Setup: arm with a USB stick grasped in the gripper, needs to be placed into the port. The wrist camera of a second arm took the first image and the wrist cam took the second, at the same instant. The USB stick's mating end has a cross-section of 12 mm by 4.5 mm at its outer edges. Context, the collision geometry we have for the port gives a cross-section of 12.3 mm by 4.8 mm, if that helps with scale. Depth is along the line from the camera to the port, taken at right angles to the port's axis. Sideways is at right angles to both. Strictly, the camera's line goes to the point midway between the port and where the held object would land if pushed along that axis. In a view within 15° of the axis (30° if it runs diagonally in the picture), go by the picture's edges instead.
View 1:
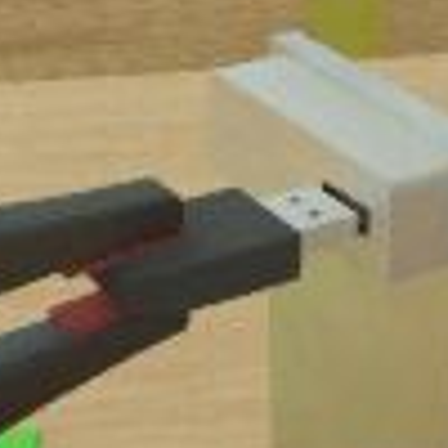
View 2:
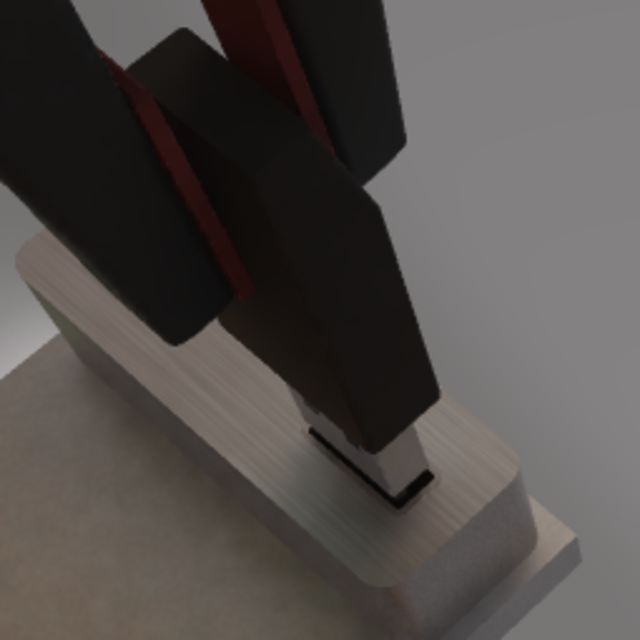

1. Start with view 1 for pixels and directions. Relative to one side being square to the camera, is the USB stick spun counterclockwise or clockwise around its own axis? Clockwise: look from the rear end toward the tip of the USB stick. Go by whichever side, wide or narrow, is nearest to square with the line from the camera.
Clockwise

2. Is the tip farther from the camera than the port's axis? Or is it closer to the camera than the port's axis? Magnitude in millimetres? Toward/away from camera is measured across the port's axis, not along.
0.0 mm
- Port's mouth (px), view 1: [345, 209]
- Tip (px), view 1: [335, 211]
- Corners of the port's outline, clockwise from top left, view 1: [323, 180], [369, 210], [368, 238], [323, 207]
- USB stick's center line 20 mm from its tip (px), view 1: [222, 244]
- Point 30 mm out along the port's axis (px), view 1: [173, 258]
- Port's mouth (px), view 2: [371, 453]
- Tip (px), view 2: [366, 443]
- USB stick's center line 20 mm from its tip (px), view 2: [303, 298]
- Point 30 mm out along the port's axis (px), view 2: [270, 224]
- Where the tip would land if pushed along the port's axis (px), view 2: [371, 453]
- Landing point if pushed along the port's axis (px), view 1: [345, 209]
